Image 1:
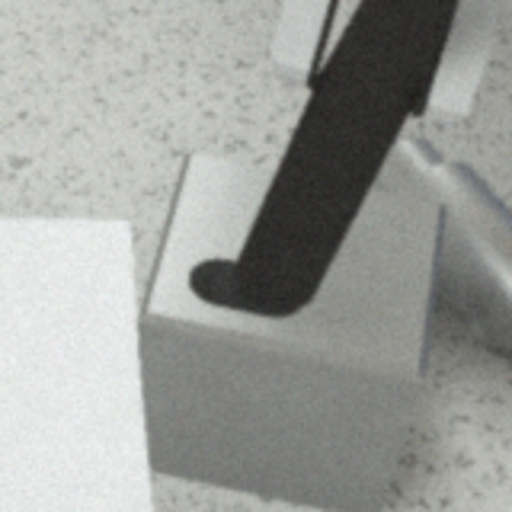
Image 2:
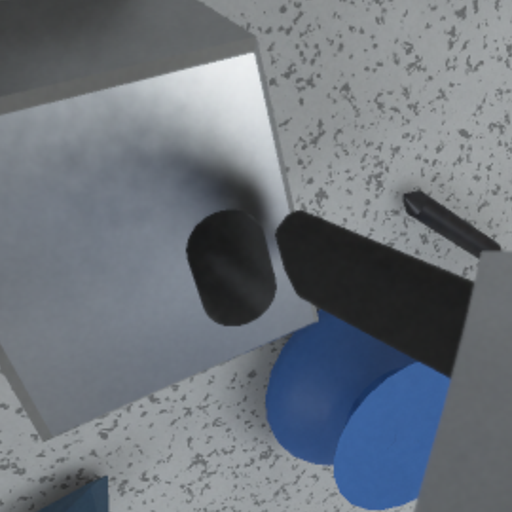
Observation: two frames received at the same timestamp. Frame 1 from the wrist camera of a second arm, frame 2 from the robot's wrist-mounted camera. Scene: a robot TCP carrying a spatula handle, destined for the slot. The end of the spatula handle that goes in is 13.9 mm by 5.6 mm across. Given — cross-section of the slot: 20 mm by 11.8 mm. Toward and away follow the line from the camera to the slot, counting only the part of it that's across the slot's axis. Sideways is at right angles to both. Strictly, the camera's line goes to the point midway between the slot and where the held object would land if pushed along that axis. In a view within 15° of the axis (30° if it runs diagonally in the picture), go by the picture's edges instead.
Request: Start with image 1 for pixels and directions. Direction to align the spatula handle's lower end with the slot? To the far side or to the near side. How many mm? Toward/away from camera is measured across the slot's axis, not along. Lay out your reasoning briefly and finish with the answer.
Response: Image 1: leading end at (265, 298), slot at (246, 287)
Image 2: leading end at (289, 249), slot at (233, 270)
Let g be the gap along the axis, d the offset away from image 1's camera, and s the offset to the right in image 1
s ≈ 3.4 mm
In image 1 it looks -1.1 mm out along the axis: 0.72 g + 0.69 d - 0.01 s = -1.1
In image 2 it looks 8.0 mm across the axis (right is positive): -0.92 d + 0.4 s = 8.0
Solving: g = 5.4 mm, d = -7.2 mm
=> 7.2 mm to the far side

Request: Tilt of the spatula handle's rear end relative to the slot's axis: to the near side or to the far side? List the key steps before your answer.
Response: Leading end at (265, 298)
50 mm back along its center line: (368, 85)
If it were straight, that would be at (321, 48)
The difference has a component of 23.2 px to the near side
At about 4.32 px/mm, that's 23.2 / 4.32 = 5.4 mm
Its rear end leans asin(5.4 / 50) = 6° that way, so its leading end points to the far side
=> Near side

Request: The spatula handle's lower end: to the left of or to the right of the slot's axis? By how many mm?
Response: 3.4 mm right

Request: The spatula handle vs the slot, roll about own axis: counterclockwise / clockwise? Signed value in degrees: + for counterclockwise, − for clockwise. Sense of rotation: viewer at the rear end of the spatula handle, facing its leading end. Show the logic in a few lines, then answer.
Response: Across its leading end, its midline runs from (241, 290) to (289, 307)
Matched to the slot, that would run from (241, 290) to (289, 306)
So it's rolled about 2° clockwise
=> -2

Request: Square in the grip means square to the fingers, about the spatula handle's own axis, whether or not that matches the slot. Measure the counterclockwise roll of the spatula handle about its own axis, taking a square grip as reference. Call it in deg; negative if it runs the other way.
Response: 0

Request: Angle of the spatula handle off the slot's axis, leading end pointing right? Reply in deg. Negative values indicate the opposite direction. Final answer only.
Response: -9
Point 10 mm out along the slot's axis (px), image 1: (256, 244)
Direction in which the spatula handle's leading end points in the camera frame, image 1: [-0.19, 0.54, 0.82]
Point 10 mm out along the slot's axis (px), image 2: (263, 301)
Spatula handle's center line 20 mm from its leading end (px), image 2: (369, 287)
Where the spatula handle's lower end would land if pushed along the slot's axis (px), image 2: (273, 234)
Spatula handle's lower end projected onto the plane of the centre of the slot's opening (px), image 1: (260, 321)
